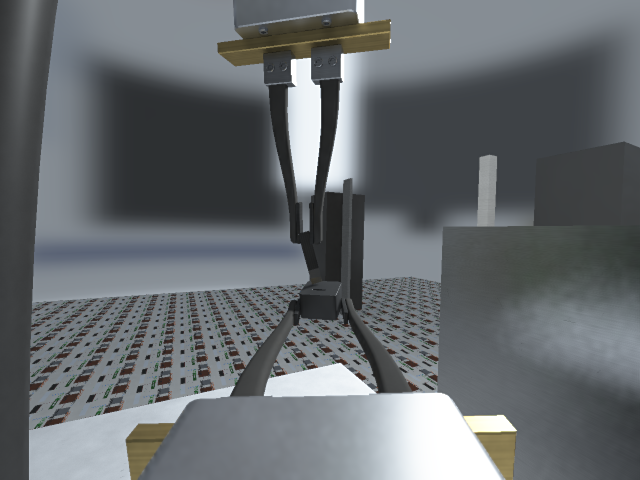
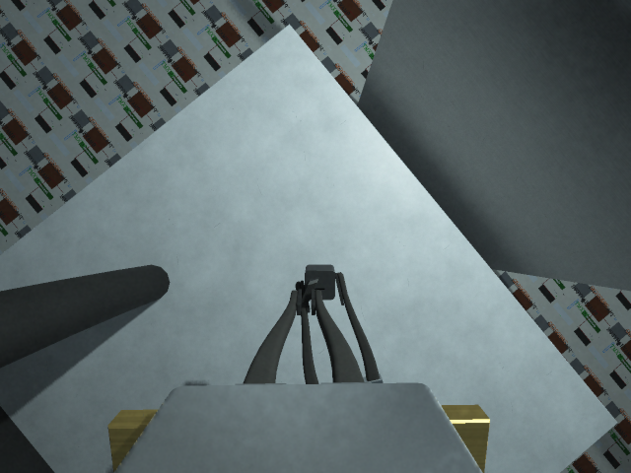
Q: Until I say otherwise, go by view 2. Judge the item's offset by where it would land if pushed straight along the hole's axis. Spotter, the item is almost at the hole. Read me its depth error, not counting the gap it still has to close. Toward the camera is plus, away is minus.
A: +9.6 mm
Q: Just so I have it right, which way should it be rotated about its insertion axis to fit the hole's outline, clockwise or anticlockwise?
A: Clockwise
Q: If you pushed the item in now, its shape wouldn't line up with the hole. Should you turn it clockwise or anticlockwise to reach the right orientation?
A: Turn it clockwise.
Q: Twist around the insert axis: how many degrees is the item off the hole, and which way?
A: 22°, counterclockwise
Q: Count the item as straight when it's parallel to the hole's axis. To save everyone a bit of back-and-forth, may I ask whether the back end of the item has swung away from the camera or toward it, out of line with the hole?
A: Away
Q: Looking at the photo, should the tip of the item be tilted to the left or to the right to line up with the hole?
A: To the left.
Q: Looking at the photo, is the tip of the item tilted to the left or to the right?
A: To the right.
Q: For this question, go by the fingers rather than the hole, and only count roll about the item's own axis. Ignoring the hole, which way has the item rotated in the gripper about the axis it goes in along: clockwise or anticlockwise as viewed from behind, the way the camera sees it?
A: anticlockwise
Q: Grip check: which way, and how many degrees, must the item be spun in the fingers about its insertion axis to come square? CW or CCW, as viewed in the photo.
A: CW 23°
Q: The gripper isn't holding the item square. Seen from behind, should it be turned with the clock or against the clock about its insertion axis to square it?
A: It should be turned with the clock.
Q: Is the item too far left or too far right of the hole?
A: left
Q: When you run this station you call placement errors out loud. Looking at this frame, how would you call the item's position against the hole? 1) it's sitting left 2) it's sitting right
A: 1
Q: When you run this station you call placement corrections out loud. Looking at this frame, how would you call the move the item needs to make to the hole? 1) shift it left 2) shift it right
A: 2
